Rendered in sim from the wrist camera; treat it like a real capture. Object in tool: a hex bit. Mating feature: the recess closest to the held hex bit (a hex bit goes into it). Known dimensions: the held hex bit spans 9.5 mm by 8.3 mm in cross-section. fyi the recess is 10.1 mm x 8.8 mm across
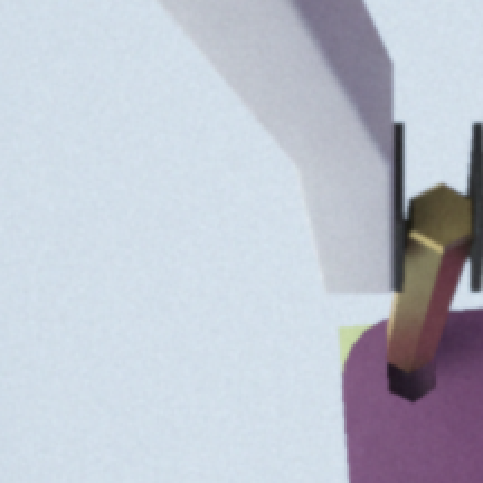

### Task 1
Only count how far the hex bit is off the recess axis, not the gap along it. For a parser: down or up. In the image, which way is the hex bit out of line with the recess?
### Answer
up

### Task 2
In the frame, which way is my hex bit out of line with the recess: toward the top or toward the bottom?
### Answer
top

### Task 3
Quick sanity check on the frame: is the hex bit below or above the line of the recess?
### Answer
Above

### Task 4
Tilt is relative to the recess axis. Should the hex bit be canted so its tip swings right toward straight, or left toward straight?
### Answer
Right

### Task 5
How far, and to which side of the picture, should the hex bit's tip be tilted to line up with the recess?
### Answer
4° to the right

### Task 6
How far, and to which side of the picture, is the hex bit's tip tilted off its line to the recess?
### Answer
4° to the left

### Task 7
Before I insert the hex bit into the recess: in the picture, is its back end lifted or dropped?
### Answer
Lifted

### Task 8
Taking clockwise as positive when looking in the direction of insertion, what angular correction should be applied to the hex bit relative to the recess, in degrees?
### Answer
-5°
